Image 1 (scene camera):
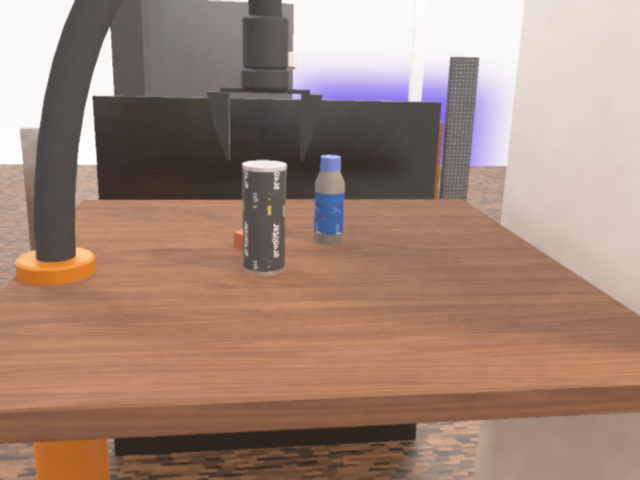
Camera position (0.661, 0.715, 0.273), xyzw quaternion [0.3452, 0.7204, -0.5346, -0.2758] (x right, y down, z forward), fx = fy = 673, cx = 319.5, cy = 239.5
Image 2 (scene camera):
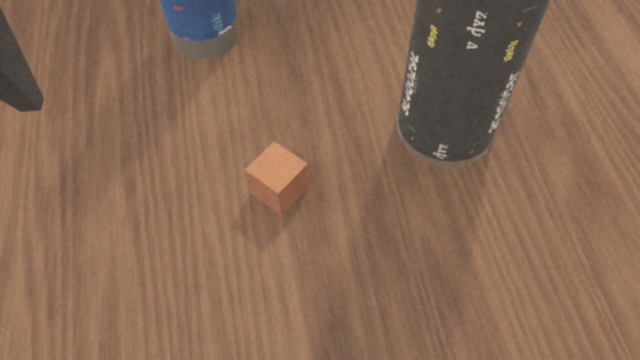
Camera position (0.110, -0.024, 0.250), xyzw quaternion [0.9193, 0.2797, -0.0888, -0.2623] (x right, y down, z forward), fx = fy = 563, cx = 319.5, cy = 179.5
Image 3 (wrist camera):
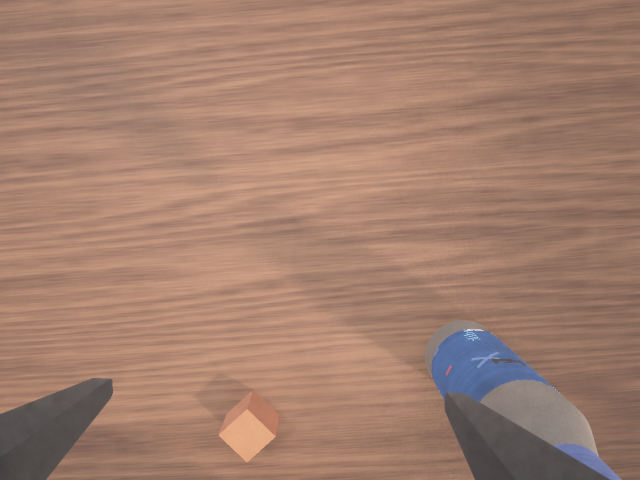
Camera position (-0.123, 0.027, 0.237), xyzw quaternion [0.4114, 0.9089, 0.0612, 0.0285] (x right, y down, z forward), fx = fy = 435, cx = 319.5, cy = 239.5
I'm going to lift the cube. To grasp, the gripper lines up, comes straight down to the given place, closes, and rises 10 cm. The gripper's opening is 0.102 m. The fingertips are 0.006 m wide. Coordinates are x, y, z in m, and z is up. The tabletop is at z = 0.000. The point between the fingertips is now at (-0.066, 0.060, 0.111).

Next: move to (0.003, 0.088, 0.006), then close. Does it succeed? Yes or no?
Yes

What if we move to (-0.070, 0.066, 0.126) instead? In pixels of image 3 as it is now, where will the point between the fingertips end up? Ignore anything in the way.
(299, 419)

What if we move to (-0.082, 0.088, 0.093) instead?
(375, 385)

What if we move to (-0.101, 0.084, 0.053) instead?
(385, 304)

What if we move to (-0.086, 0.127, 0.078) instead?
(449, 420)
